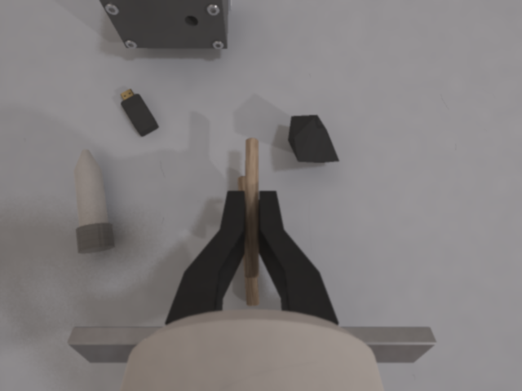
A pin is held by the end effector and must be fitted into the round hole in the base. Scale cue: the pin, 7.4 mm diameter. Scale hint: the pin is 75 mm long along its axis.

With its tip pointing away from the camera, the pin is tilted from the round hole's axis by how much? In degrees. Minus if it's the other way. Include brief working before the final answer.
If it were straight, the pin would be seen about 66° from end-on
It's seen about 66° from end-on
Its tail end leans 66 - 66 = 0°
Answer: 0

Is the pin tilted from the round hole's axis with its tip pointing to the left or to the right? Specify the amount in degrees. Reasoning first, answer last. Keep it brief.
Tip at (251, 140)
50 mm back along its center line: (251, 227)
If it were straight, that would be at (251, 227)
The difference has a component of 0.0 px to the left
At about 1.87 px/mm, that's 0.0 / 1.87 = 0.0 mm
Its tail end leans asin(0.0 / 50) = 0° that way
Answer: 0°

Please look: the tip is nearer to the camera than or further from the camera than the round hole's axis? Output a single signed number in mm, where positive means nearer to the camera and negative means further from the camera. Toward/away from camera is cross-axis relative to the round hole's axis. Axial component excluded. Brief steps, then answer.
Tip at (251, 140), round hole at (191, 21)
Gap along the axis ≈ 70.0 mm
Pushed straight in, it lands at (251, 35)
Its miss has a component of 9.1 px further from the camera
Scale that way ≈ 1.28 px/mm
Offset = 9.1 / 1.28 = 7.1 mm
Answer: -7.1

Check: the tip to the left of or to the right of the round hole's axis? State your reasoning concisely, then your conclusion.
Tip at (251, 140), round hole at (191, 21)
Gap along the axis ≈ 70.0 mm
Pushed straight in, it lands at (251, 35)
Its miss has a component of 60.9 px to the right
Scale that way ≈ 1.67 px/mm
Offset = 60.9 / 1.67 = 36.5 mm
Answer: Right
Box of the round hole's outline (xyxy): [184, 15, 198, 26]
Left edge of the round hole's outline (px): (184, 20)
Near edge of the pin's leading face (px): (252, 137)
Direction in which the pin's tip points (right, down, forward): [0.00, -0.97, 0.23]
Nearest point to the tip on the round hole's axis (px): (185, 131)
